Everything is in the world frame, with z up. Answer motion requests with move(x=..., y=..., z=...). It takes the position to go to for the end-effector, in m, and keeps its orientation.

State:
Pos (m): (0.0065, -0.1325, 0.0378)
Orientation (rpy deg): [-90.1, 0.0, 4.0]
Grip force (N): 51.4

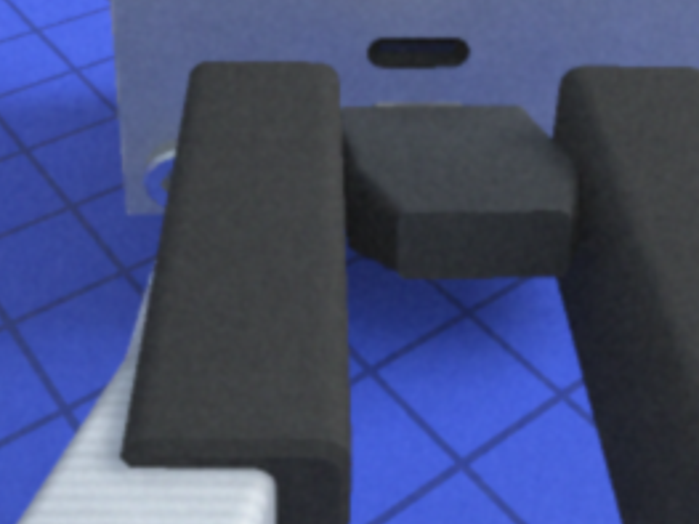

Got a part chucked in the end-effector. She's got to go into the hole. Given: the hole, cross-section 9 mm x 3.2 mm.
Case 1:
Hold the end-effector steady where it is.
move(x=0.0065, y=-0.1325, z=0.0378)

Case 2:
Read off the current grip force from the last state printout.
51.4 N
